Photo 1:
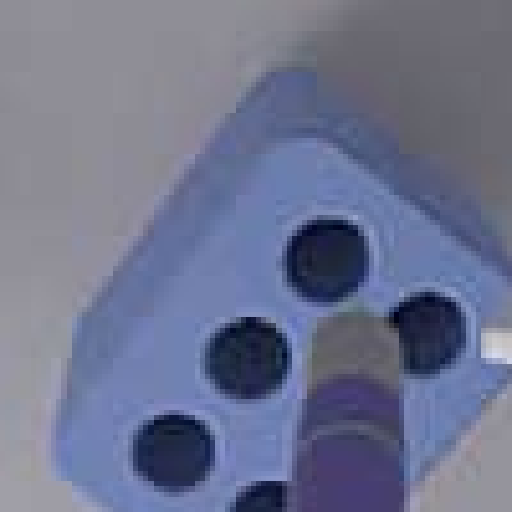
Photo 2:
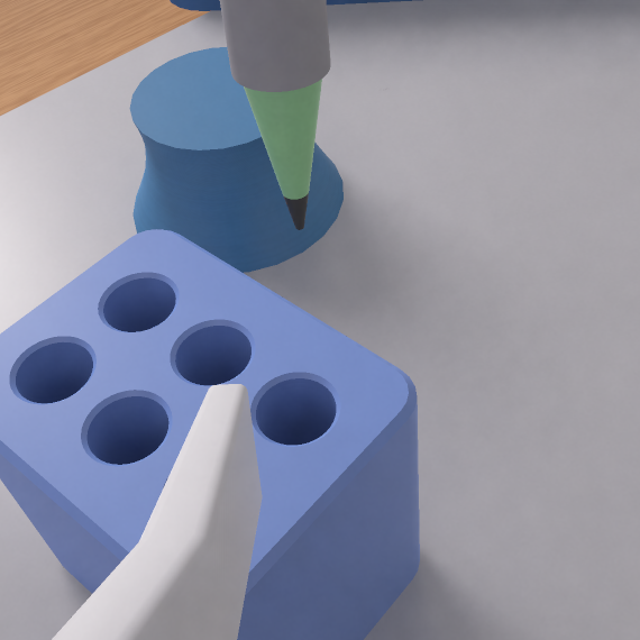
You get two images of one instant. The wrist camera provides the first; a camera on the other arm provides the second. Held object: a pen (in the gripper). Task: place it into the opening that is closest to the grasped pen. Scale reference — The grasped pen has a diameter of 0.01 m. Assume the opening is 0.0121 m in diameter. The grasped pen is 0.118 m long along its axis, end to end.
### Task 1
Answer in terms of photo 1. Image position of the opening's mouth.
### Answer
(328, 261)
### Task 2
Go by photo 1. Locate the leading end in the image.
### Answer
(357, 303)
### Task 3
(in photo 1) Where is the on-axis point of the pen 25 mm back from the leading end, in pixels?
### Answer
(353, 370)
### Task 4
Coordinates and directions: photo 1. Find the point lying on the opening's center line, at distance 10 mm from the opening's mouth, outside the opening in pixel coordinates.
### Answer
(334, 281)
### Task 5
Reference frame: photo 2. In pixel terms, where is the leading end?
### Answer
(299, 227)
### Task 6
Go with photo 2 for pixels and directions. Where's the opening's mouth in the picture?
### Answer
(295, 408)
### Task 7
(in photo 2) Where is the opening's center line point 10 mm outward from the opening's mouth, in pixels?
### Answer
(287, 367)
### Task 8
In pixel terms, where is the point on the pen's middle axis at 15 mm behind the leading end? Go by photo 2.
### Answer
(286, 112)
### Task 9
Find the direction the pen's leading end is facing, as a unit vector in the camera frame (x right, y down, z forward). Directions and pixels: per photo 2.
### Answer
[0.04, 0.73, 0.69]
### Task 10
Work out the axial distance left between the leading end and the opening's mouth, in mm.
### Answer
37.1
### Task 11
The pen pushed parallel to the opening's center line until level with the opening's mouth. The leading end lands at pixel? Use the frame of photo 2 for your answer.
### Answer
(327, 409)
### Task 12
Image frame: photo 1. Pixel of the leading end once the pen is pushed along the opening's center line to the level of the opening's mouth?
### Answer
(331, 227)
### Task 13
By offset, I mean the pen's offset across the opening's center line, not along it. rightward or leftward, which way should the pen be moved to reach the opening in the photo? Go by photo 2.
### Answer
leftward
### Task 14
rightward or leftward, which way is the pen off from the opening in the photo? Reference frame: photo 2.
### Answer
rightward
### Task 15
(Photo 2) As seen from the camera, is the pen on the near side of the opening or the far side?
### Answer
near
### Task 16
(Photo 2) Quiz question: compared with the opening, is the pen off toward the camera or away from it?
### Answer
Toward it
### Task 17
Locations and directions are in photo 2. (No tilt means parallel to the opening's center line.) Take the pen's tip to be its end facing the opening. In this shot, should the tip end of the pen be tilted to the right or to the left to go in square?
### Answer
It should be tilted to the right.
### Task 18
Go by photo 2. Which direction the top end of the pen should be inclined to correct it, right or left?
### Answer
It should be inclined to the left.
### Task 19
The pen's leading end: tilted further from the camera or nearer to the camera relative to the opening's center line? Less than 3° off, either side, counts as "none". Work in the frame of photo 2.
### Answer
nearer
